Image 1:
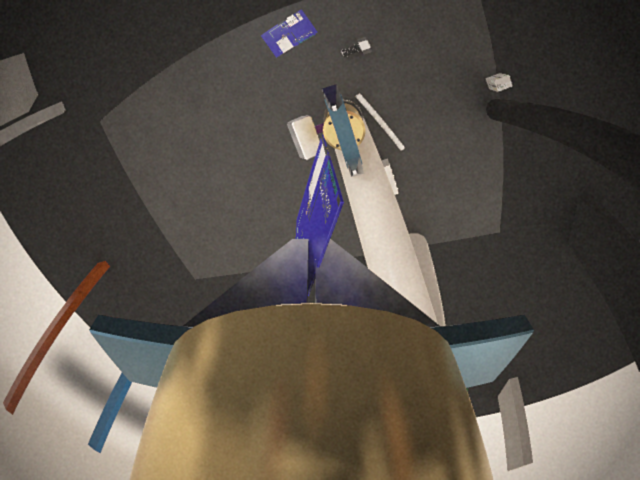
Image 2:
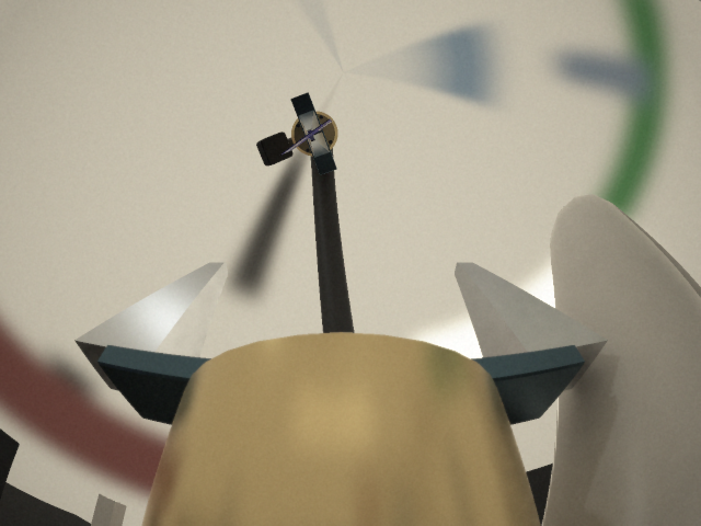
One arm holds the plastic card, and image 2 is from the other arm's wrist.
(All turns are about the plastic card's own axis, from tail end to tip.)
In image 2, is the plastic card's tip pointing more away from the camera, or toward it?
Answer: toward
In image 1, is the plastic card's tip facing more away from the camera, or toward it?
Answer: away
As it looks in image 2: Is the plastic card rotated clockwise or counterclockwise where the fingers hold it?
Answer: counterclockwise
